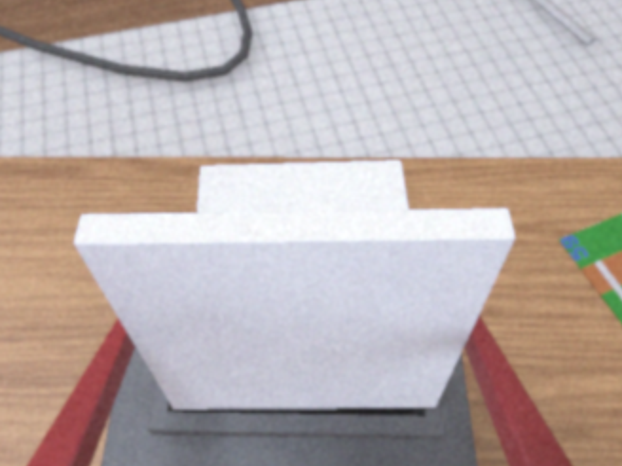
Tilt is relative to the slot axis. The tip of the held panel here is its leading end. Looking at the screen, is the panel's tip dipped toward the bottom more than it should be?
Yes
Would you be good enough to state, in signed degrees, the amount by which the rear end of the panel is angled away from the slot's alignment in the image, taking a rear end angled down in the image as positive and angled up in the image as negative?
-3°
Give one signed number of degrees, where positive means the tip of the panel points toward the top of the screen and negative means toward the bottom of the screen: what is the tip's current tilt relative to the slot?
-3
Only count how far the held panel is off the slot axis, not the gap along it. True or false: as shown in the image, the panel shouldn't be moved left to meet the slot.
False
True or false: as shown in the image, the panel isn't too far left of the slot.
True
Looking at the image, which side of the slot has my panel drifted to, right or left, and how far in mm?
Right, 2 mm
